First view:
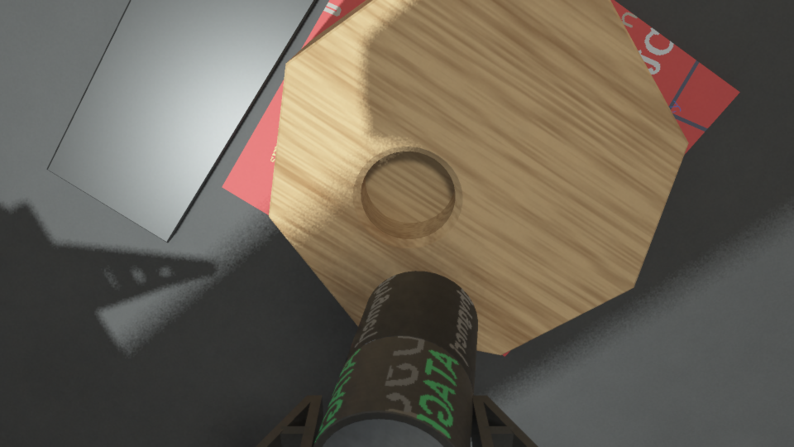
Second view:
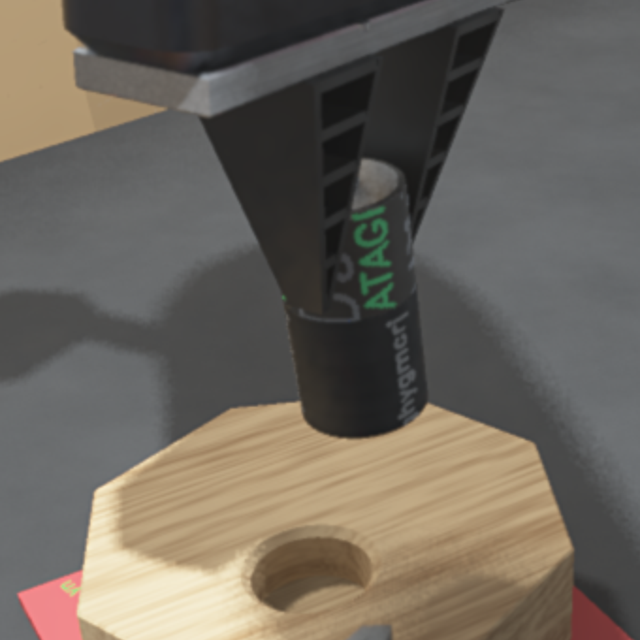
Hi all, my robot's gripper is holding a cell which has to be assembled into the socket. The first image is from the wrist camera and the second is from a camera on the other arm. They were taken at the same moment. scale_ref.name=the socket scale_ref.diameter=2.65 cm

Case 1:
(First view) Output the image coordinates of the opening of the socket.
(407, 199)
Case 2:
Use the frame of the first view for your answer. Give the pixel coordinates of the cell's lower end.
(420, 321)
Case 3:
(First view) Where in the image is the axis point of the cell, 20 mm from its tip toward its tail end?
(410, 371)
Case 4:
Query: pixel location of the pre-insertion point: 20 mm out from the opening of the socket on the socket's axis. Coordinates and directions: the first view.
(403, 229)
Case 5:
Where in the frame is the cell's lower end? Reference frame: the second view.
(365, 403)
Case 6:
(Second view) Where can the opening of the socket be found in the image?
(311, 566)
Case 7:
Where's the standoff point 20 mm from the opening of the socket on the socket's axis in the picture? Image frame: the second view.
(305, 493)
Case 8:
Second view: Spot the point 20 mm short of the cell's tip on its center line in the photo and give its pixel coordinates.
(354, 320)
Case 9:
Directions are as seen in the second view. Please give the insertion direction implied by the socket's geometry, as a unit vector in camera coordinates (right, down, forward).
[-0.04, 0.89, 0.46]
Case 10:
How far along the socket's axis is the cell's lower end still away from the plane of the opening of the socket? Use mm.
42.6 mm
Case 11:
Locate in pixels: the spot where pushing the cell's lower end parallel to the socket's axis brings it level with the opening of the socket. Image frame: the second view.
(373, 566)
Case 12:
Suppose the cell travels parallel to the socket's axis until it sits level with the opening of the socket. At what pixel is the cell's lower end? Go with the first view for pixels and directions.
(426, 240)
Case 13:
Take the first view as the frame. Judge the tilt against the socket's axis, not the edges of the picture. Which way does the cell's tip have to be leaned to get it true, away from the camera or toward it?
Toward
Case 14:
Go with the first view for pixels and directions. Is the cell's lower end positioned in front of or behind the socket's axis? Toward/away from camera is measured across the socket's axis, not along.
Behind
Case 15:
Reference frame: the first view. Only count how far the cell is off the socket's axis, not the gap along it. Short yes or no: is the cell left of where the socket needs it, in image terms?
No
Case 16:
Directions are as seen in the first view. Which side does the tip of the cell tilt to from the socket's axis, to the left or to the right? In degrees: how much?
4° right
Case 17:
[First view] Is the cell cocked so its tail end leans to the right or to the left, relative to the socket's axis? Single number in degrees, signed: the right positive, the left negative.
-4
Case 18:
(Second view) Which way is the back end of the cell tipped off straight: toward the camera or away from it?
The back end is tipped toward the camera.
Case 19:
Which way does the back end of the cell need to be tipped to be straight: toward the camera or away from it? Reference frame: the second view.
The back end needs to be tipped away from the camera.
